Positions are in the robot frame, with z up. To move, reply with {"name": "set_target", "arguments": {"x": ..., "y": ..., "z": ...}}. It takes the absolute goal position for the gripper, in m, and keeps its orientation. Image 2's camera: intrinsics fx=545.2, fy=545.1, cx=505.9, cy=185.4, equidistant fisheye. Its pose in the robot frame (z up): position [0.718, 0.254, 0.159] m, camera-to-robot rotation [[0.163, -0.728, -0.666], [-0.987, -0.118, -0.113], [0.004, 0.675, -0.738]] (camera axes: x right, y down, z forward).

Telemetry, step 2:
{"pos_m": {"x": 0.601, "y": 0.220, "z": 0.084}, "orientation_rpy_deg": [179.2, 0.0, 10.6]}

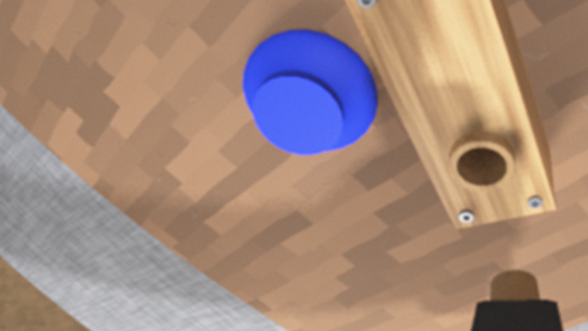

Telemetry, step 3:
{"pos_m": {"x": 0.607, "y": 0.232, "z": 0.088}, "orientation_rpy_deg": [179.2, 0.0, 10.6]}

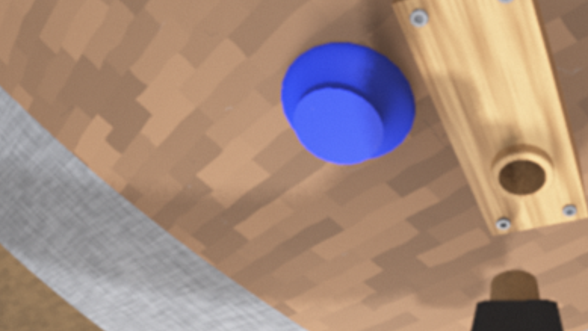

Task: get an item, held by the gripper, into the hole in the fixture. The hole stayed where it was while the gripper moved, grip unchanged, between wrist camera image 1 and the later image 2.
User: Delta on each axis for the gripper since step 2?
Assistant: {"x": 0.006, "y": 0.012, "z": 0.004}
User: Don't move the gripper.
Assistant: {"name": "set_target", "arguments": {"x": 0.607, "y": 0.232, "z": 0.088}}
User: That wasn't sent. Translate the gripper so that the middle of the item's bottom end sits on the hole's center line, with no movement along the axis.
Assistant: {"name": "set_target", "arguments": {"x": 0.614, "y": 0.230, "z": 0.088}}
